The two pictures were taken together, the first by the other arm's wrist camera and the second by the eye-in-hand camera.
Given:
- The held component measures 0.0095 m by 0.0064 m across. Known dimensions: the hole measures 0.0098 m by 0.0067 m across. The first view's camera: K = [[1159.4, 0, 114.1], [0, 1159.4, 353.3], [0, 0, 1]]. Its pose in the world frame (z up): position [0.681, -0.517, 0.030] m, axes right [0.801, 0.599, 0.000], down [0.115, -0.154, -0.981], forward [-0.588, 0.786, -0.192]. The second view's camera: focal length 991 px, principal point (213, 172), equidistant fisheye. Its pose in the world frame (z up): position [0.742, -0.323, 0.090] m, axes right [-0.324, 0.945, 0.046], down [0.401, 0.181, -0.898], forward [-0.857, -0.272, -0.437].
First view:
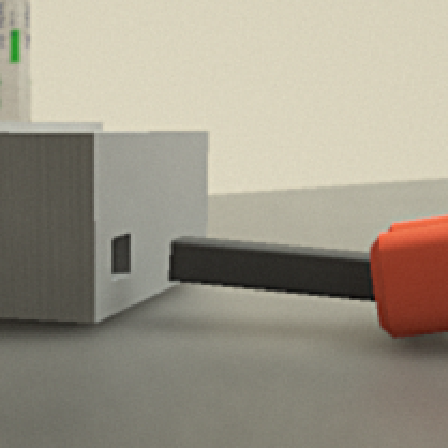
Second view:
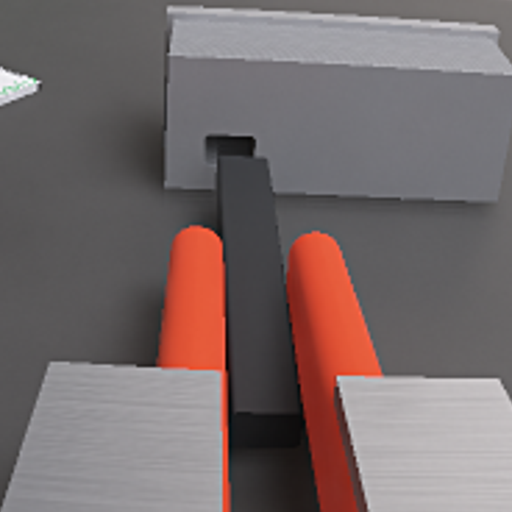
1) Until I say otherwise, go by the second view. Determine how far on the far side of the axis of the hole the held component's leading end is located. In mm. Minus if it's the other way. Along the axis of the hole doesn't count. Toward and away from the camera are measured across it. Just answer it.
0
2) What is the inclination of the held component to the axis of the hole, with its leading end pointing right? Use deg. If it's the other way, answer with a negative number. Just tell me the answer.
-2
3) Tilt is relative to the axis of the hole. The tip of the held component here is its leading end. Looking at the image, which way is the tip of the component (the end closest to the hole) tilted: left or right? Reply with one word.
left
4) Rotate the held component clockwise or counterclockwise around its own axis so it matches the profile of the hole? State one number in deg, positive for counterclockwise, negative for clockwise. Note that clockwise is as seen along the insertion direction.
0
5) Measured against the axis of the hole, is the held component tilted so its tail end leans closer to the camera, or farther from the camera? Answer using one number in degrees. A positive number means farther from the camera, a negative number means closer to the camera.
4
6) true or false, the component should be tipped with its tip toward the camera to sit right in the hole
false
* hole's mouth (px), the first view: (121, 256)
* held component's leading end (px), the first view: (176, 258)
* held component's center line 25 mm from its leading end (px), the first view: (339, 273)
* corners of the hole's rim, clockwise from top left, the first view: (111, 237), (131, 232), (131, 274), (111, 281)
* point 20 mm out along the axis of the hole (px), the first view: (248, 261)
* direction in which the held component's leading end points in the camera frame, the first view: [-0.96, -0.11, 0.27]
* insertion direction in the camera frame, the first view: [-0.95, -0.06, 0.31]
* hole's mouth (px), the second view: (229, 151)
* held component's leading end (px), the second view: (241, 171)
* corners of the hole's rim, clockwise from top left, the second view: (205, 134), (256, 136), (253, 168), (203, 165)
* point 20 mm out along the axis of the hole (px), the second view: (230, 199)
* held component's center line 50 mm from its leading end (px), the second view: (258, 343)
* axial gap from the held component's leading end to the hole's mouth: 8 mm
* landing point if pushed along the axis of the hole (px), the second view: (241, 152)
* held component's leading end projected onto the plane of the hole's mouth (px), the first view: (125, 256)
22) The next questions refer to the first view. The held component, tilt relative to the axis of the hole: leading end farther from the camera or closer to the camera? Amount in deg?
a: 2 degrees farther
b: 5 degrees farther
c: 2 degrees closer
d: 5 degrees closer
c
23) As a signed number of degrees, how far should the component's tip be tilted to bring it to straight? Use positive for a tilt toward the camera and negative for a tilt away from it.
-2°
